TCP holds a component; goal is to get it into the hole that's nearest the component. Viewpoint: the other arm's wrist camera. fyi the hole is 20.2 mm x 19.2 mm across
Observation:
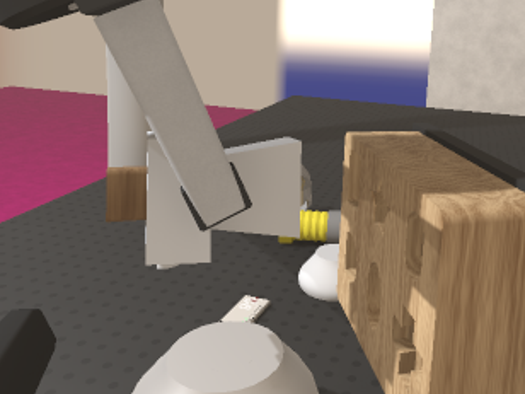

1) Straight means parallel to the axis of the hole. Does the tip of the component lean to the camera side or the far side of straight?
It leans to the far side, by 4°.
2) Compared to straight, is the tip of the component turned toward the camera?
No
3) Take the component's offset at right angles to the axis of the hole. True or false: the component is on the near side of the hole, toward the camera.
False
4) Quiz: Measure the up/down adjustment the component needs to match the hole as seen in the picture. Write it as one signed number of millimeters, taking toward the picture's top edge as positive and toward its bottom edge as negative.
-10.1 mm
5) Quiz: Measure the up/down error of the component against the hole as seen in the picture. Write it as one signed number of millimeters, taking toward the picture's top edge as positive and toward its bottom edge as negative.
+10.1 mm
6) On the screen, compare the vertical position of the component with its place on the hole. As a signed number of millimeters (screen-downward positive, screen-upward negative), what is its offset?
-10.1 mm
